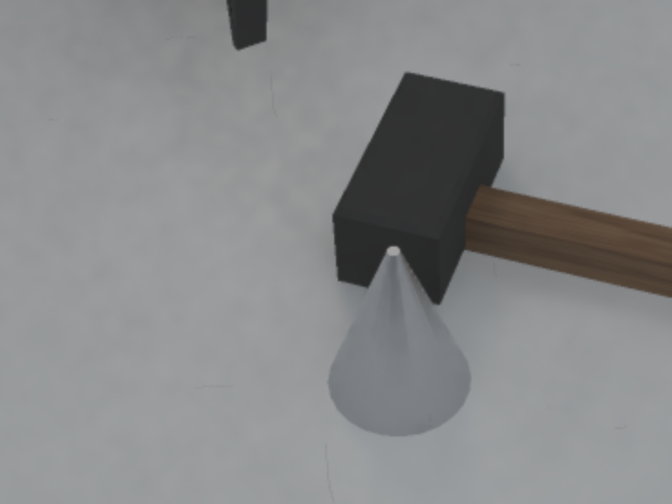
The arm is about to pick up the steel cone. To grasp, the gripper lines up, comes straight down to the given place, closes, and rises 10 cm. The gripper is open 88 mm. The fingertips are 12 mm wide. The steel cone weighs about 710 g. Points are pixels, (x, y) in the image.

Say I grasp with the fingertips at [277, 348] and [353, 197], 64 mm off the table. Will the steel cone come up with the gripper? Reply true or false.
false
